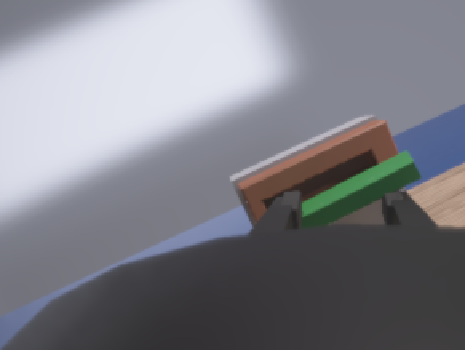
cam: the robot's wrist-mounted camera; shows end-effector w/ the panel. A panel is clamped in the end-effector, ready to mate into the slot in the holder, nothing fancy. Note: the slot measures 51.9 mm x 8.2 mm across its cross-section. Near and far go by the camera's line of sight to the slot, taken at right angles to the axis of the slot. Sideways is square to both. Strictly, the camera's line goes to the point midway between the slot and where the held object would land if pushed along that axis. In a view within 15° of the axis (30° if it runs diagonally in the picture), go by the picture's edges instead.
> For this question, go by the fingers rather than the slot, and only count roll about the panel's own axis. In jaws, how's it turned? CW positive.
-25°
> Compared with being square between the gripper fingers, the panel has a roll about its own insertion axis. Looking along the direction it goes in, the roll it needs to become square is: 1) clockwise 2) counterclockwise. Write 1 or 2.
1
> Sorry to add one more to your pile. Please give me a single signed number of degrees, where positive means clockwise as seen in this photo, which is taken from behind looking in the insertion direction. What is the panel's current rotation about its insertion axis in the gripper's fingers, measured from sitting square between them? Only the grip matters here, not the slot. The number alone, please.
-25
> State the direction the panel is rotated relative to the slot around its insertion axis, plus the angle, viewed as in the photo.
counterclockwise, 4°
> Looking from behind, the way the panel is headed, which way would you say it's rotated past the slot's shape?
Counterclockwise.
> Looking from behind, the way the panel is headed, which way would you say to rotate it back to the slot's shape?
Clockwise.
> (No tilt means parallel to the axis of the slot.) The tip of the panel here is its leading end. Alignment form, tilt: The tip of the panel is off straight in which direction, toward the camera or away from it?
The tip is off straight by 17° away from the camera.
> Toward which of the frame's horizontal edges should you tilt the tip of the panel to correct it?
Toward the bottom edge
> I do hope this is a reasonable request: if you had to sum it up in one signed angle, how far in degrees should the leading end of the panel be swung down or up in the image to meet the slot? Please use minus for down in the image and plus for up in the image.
-11°
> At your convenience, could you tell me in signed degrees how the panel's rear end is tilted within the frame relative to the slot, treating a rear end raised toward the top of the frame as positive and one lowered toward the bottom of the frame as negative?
-11°
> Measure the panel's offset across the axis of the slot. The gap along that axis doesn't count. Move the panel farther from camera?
No
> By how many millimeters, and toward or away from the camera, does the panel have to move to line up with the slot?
6.8 mm toward the camera.
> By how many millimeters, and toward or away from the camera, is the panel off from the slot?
6.8 mm away from the camera.
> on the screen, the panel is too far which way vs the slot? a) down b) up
b
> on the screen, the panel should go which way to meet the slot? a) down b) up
a
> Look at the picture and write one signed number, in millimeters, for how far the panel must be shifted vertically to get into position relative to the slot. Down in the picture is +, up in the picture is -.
+3.7 mm
